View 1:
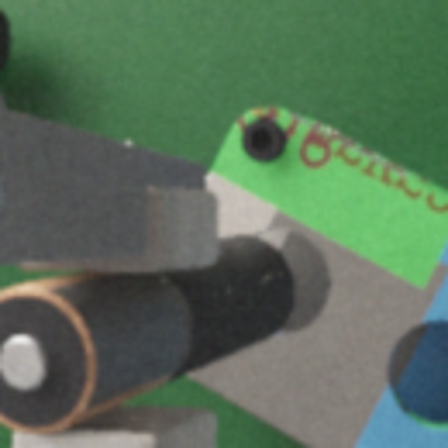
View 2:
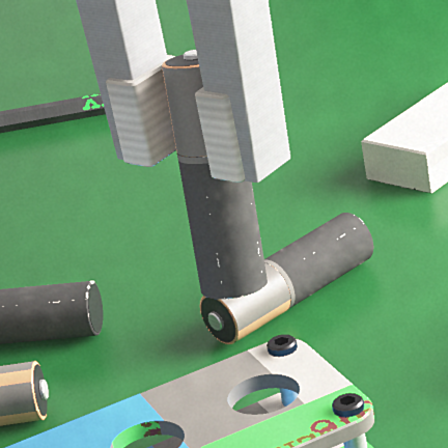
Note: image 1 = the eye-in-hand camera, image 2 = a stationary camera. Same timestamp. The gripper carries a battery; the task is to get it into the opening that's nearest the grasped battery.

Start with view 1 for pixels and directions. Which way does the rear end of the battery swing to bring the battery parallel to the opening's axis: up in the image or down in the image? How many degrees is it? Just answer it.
5° up

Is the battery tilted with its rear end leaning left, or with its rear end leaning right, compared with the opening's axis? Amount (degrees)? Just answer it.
9° left

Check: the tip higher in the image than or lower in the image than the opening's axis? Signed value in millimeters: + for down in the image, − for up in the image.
0

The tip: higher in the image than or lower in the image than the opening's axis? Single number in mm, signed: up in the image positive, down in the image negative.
0
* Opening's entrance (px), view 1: (278, 281)
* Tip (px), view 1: (245, 288)
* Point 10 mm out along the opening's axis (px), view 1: (261, 285)
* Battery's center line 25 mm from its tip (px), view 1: (154, 319)
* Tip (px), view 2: (234, 288)
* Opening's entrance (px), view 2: (263, 393)
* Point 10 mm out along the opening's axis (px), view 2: (256, 355)
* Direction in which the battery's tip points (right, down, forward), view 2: [0.13, 0.93, 0.34]
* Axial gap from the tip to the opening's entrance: 29 mm
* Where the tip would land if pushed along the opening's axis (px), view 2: (257, 401)
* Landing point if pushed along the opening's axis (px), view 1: (296, 279)

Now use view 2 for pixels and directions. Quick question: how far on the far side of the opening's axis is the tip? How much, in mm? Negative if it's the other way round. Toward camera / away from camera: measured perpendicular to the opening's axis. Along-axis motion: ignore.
-3

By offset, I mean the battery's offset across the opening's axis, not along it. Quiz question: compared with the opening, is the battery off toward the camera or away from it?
Toward it
